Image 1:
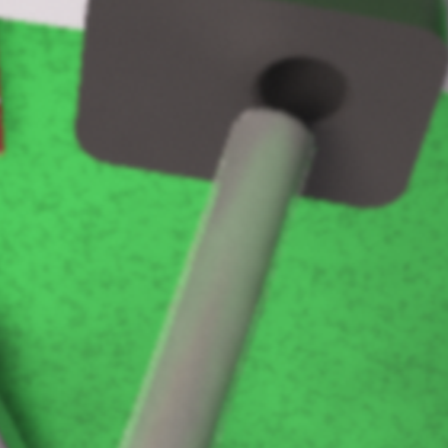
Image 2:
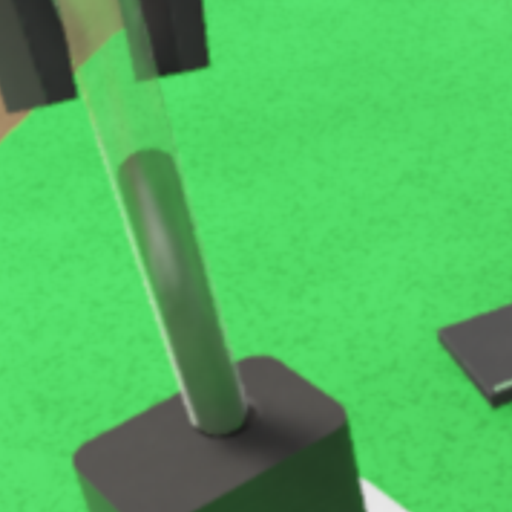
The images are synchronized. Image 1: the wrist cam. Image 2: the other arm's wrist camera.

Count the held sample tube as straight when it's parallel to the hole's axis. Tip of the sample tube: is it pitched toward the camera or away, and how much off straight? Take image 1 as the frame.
Toward, 18.8°
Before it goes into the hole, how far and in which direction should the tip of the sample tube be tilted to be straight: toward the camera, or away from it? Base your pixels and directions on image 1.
18.8° away from the camera
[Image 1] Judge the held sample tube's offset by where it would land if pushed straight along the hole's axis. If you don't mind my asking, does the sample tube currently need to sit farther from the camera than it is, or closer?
closer
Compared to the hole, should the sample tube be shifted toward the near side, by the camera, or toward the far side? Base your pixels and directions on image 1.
Toward the near side, 2 mm.
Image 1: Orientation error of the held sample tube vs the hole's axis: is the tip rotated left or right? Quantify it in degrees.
Right, 12.5°
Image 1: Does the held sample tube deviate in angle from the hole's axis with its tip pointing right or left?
Right
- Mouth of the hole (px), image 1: (302, 94)
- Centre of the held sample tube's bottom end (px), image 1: (276, 130)
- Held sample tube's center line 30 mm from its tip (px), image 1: (190, 386)
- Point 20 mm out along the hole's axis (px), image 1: (294, 231)
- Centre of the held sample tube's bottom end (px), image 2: (219, 411)
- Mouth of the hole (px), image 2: (227, 416)
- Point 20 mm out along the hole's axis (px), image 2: (199, 309)
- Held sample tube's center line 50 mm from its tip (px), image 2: (156, 207)
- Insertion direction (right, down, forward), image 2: [0.14, 0.84, 0.52]
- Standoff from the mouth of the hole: 3 mm
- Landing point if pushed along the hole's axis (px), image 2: (224, 429)
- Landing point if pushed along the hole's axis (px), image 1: (278, 108)
